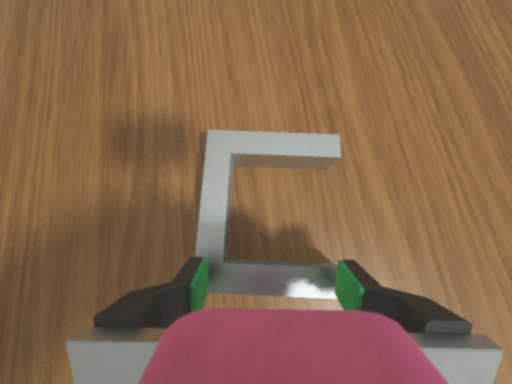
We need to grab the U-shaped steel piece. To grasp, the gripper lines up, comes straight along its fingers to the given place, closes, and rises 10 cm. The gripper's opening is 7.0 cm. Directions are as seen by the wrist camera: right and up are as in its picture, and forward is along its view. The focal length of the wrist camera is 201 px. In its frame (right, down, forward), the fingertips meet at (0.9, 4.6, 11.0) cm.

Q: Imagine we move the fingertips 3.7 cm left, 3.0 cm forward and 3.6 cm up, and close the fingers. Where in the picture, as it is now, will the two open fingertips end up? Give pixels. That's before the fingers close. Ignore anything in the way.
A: (166, 204) and (266, 207)

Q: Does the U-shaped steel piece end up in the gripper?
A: Yes

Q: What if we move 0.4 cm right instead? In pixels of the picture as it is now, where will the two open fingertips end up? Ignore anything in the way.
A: (215, 273) and (342, 276)
